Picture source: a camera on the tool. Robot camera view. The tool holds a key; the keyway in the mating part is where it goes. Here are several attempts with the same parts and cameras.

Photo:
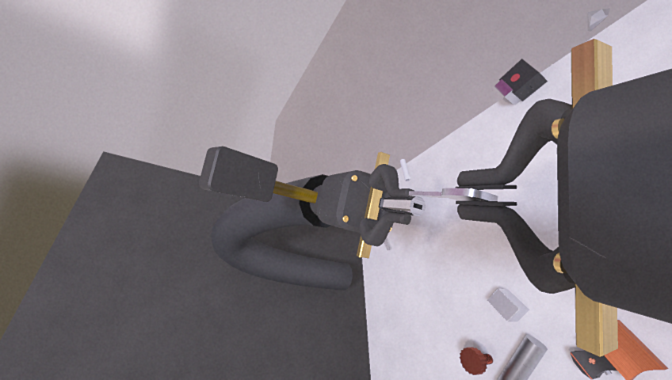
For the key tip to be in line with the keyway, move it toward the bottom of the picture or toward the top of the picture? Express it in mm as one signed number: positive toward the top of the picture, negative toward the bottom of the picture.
-7.5
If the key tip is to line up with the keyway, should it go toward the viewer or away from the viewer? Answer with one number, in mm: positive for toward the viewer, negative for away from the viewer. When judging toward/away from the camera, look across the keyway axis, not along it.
-8.8
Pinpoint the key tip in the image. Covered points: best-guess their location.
(409, 193)
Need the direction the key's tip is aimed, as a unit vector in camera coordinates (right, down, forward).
[-0.42, -0.01, 0.91]

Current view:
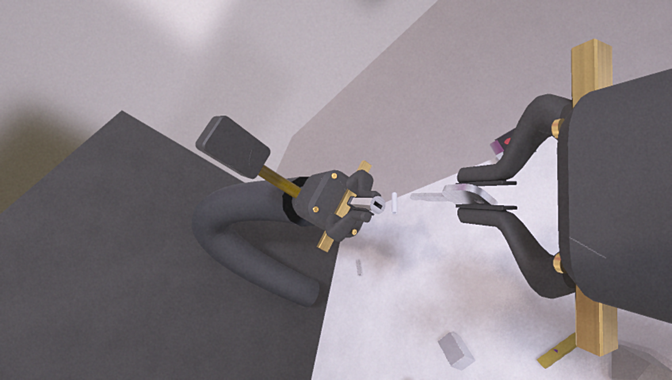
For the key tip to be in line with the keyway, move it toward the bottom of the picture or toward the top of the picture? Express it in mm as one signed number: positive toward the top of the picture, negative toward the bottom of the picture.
-5.9
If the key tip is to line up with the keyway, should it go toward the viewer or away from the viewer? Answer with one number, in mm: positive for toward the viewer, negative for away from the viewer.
6.4
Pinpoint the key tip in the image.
(411, 197)
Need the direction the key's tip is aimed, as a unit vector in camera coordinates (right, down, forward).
[-0.39, 0.02, 0.92]

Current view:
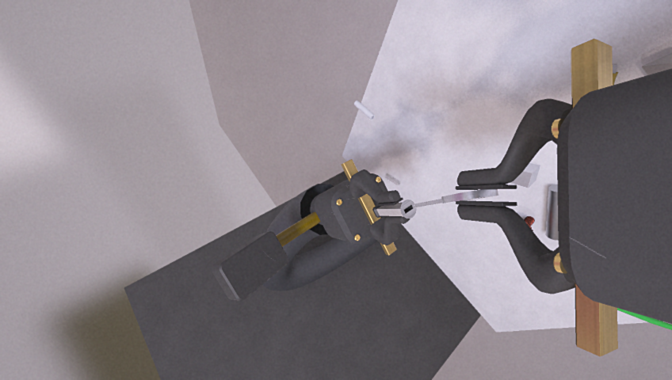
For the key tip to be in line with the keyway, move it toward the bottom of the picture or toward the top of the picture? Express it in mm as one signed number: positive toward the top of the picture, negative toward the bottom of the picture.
-1.9
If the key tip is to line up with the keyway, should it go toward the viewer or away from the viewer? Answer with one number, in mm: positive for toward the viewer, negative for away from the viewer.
-3.5
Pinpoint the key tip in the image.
(415, 205)
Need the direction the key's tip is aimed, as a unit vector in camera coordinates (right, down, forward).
[-0.33, 0.17, 0.93]

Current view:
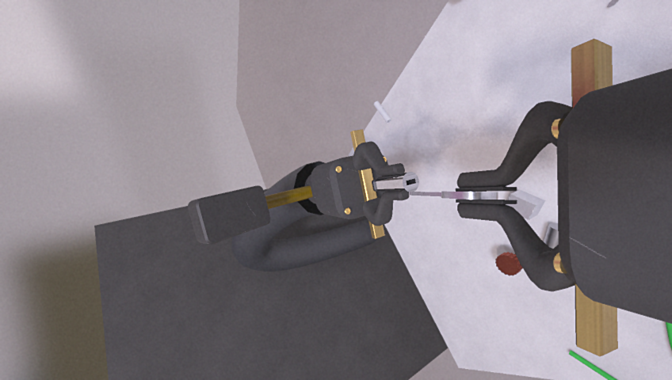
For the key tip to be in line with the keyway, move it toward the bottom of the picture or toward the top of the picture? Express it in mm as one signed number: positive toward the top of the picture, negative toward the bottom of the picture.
6.9
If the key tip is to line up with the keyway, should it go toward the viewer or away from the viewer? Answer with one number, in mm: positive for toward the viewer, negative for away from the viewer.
-0.5
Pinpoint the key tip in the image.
(410, 193)
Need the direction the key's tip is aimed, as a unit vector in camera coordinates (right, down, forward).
[-0.40, -0.01, 0.92]

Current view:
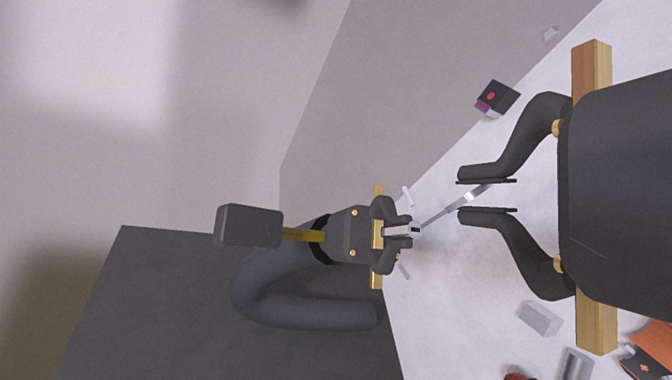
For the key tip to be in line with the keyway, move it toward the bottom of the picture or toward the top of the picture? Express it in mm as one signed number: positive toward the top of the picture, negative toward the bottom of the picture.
-1.5
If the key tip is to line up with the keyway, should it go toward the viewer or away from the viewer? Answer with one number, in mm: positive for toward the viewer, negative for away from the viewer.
-8.1
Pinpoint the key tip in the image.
(421, 226)
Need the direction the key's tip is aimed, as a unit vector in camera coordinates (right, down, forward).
[-0.25, 0.47, 0.85]

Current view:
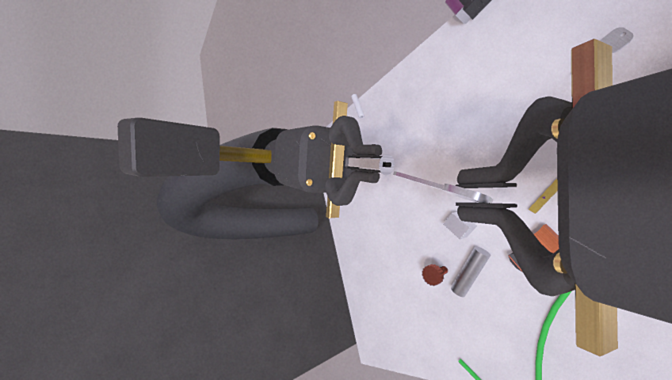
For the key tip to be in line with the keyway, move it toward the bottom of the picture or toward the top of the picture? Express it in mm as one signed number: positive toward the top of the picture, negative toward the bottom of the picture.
4.5
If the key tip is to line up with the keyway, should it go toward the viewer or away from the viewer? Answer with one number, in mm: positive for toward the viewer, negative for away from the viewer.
0.2
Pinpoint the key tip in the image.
(394, 173)
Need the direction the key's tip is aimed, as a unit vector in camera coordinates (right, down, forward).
[-0.71, -0.29, 0.65]

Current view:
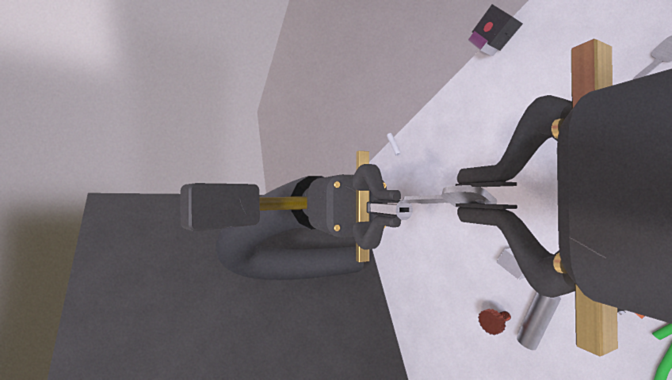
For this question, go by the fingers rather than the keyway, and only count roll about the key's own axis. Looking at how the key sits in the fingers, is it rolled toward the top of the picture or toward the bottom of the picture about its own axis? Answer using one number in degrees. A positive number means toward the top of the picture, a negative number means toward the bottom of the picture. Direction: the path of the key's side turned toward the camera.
26
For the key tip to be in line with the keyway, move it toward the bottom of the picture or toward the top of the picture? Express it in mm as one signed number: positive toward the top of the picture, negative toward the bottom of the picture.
-5.4
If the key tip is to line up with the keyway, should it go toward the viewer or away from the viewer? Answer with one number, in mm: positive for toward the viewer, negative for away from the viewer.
-1.3
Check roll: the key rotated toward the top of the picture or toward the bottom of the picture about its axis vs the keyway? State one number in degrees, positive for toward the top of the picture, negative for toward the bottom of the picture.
26
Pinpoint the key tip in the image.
(403, 200)
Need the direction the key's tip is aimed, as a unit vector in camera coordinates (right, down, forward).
[-0.52, 0.06, 0.85]

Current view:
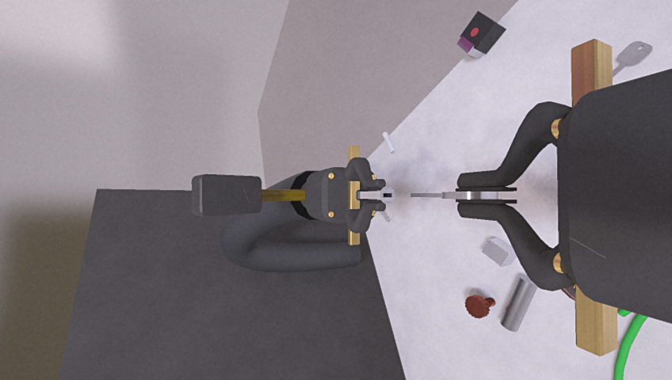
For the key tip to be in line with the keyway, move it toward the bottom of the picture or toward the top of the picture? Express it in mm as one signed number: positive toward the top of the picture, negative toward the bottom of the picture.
0.0
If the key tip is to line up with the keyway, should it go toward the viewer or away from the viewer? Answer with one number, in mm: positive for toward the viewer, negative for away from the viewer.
0.0
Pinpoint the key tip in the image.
(411, 195)
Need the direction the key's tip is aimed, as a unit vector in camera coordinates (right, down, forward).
[-0.39, 0.02, 0.92]
